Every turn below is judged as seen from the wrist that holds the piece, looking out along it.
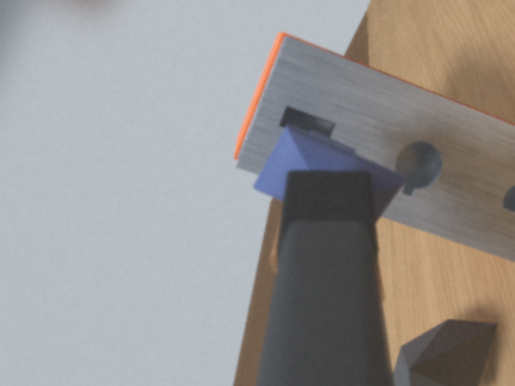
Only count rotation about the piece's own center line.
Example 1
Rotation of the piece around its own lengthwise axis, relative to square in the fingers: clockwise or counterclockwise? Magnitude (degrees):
clockwise, 26°
